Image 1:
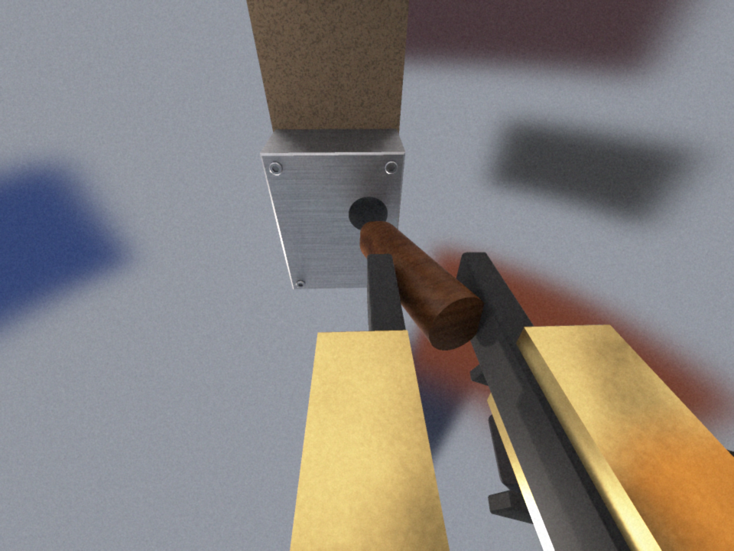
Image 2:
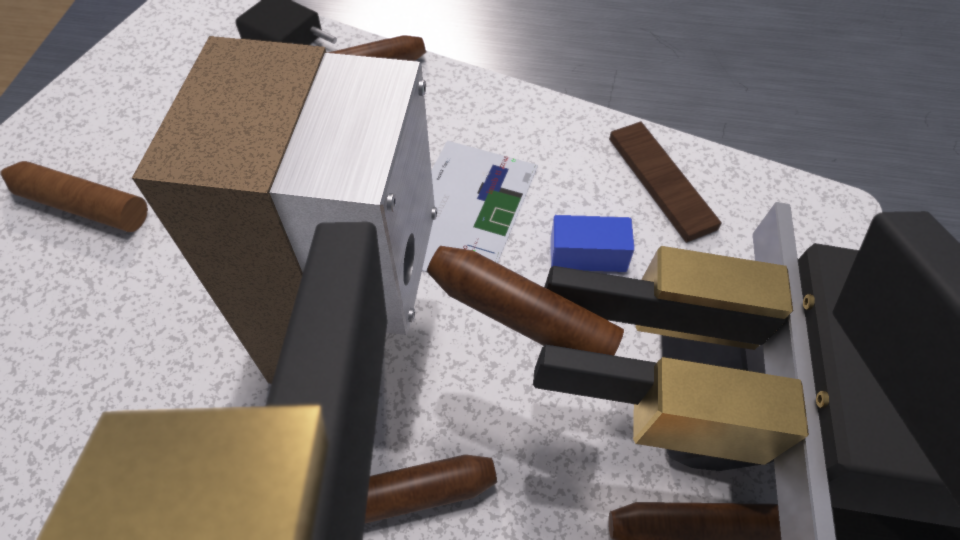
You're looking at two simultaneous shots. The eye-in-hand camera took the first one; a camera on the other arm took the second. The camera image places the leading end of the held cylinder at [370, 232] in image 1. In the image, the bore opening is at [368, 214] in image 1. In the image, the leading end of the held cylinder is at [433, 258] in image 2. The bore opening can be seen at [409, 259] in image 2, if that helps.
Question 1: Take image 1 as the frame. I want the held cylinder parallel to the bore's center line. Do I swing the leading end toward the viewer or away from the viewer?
Toward
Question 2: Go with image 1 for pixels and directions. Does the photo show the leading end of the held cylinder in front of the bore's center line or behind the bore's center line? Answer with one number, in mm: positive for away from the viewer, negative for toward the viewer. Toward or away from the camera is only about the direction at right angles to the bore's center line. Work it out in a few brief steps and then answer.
Image 1: leading end at [370, 232], bore at [368, 214]
Image 2: leading end at [433, 258], bore at [409, 259]
Let g be the gap along the axis, d the offset away from image 1's camera, and s the offset to the right in image 1
s ≈ 0.6 mm
In image 1 it looks 7.7 mm out along the axis: 0.51 g + 0.86 d = 7.7
In image 2 it looks 8.1 mm out along the axis: 0.98 g - 0.16 d - 0.09 s = 8.1
Solving: g = 8.9 mm, d = 3.7 mm
=> +3.7
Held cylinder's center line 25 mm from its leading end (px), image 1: [393, 256]
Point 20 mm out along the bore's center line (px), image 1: [370, 240]
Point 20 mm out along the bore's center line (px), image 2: [467, 266]
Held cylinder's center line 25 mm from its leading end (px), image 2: [499, 293]
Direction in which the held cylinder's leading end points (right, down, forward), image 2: [-0.88, -0.46, 0.06]
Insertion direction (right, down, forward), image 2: [-0.99, -0.12, 0.07]
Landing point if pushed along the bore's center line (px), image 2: [407, 255]
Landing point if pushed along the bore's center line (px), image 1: [369, 221]
